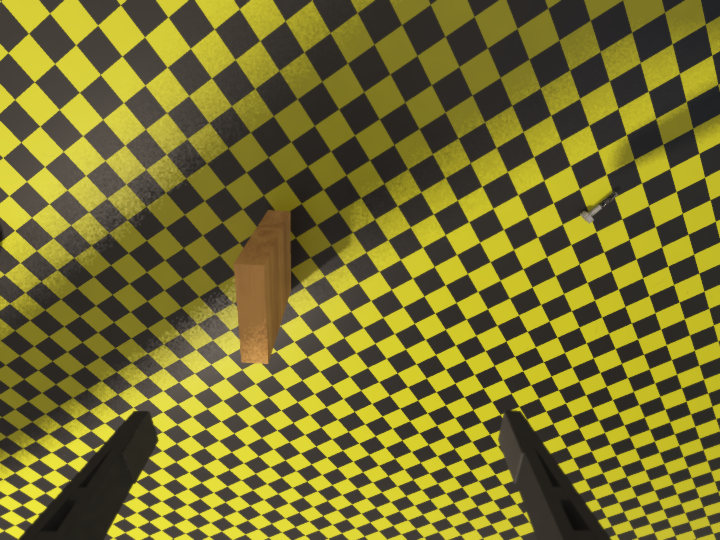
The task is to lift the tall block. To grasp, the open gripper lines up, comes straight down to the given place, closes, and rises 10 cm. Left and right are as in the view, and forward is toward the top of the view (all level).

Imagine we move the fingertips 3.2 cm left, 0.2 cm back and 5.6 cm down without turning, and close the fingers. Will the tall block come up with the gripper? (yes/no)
yes
